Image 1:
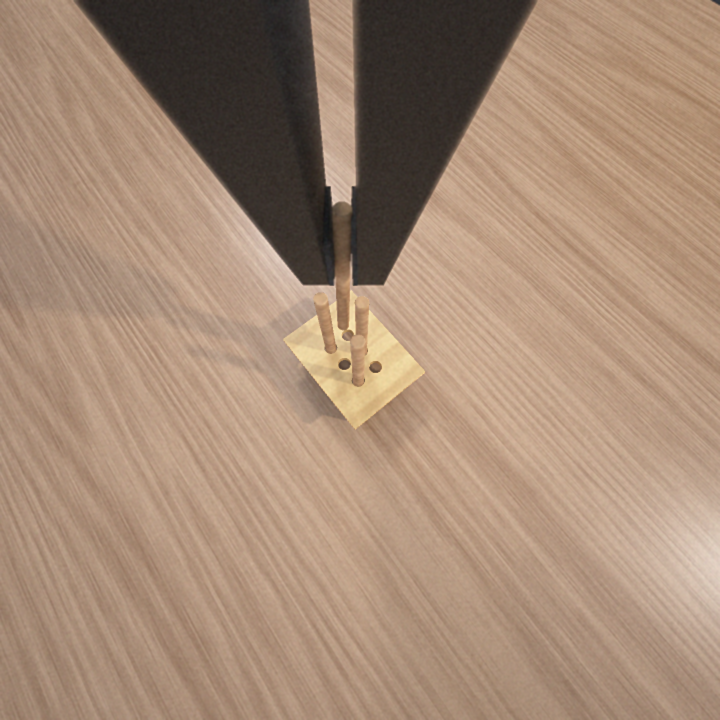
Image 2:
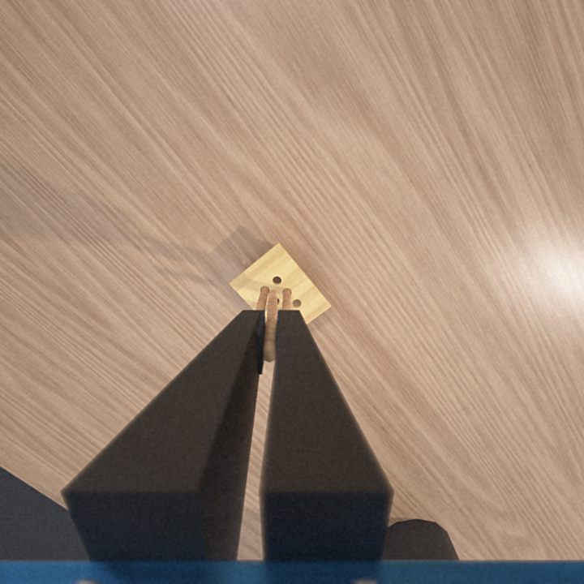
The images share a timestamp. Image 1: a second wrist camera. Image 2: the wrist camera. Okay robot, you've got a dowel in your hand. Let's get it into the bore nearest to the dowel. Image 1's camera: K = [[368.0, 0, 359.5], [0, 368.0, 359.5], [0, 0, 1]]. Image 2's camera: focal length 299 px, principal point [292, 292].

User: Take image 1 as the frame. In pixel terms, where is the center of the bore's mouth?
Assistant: [347, 335]
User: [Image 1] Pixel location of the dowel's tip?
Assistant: [343, 325]
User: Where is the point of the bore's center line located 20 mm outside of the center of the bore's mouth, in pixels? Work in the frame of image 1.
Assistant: [346, 314]
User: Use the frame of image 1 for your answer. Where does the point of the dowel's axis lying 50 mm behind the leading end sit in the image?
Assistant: [342, 244]
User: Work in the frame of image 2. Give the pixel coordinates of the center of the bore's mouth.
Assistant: [276, 280]
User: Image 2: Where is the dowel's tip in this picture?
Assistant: [273, 293]
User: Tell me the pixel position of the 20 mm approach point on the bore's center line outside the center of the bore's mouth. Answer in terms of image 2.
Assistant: [275, 293]
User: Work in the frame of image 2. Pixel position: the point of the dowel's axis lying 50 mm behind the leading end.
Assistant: [270, 338]
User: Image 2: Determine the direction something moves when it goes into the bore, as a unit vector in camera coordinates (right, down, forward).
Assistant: [0.00, -0.36, 0.93]
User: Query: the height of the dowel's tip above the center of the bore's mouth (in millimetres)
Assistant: 15 mm
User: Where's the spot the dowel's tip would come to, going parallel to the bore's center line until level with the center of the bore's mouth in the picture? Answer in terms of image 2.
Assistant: [274, 284]
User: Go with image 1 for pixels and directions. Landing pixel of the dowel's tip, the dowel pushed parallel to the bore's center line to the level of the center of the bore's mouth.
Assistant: [344, 339]
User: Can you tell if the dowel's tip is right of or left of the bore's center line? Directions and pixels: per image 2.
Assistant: left
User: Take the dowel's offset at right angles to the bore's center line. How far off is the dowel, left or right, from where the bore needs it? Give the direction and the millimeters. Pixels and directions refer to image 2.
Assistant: 1 mm left
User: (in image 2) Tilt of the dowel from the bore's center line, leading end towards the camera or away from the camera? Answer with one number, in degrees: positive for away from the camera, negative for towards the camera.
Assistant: 1
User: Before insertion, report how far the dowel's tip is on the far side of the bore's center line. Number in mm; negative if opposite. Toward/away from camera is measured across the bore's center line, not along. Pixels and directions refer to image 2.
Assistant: 2
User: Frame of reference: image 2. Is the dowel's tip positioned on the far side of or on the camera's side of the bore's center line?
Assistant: far side
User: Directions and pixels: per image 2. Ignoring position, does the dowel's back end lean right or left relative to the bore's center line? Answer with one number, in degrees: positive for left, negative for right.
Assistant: -2
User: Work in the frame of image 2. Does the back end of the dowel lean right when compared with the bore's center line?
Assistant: yes
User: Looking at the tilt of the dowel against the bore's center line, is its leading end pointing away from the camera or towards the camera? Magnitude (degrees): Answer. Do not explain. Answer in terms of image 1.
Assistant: towards, 1°
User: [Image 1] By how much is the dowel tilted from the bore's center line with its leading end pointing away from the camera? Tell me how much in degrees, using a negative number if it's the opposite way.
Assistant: -1
